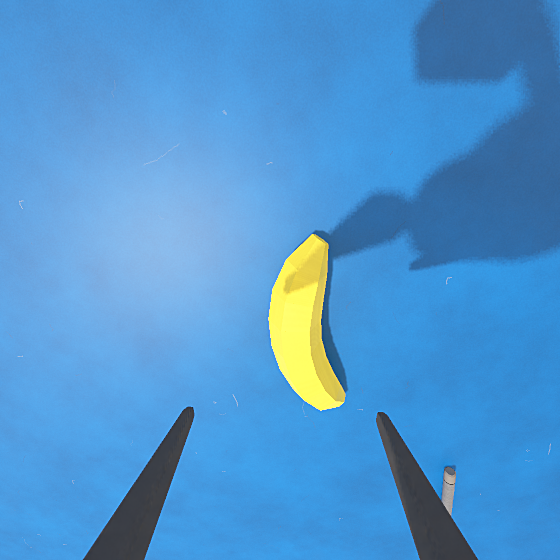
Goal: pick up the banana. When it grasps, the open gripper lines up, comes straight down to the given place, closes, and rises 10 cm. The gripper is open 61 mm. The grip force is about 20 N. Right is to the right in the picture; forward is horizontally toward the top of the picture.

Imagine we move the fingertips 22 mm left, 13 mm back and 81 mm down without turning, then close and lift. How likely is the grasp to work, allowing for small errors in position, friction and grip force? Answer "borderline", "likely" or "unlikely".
unlikely

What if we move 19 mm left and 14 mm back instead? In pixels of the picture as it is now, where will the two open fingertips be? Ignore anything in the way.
(145, 439) and (315, 444)

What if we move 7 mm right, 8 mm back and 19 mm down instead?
(228, 389) and (377, 392)

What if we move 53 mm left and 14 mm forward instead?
(25, 375) and (212, 380)

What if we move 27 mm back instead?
(202, 465) and (366, 470)

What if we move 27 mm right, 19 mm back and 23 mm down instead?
(276, 401) and (416, 405)
